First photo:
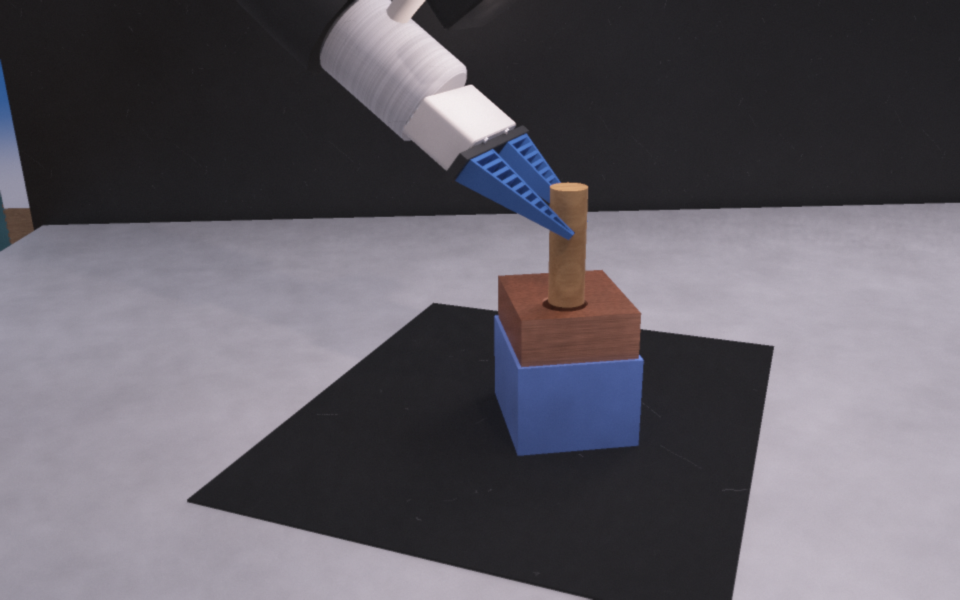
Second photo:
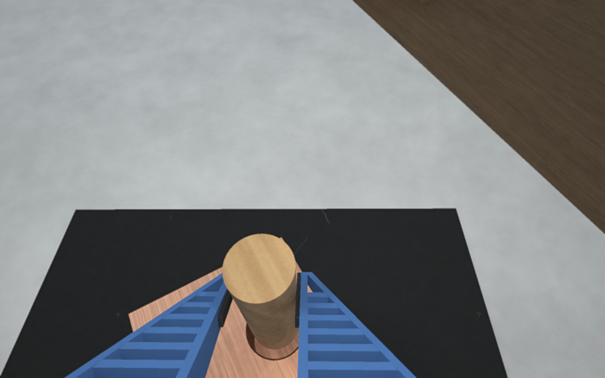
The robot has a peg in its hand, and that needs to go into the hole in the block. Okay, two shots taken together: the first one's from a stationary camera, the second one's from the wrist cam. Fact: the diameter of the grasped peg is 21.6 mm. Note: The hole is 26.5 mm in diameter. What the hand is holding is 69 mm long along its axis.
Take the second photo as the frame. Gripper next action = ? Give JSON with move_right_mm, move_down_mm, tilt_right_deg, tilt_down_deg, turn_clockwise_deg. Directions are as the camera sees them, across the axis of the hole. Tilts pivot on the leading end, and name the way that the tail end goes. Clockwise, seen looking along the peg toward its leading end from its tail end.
{"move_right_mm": 0.1, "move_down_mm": 1.1, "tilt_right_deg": 0, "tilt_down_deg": 0, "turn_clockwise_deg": 0}
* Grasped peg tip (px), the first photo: [566, 301]
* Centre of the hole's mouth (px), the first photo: [564, 303]
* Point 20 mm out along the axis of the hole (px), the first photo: [565, 271]
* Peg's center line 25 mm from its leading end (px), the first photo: [567, 261]
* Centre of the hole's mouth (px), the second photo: [275, 327]
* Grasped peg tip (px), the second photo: [275, 323]
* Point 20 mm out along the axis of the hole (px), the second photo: [272, 315]
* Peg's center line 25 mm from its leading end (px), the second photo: [271, 308]
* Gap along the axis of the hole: 1 mm
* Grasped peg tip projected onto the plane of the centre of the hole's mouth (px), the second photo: [275, 324]
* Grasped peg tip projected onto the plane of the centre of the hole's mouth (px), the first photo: [566, 303]
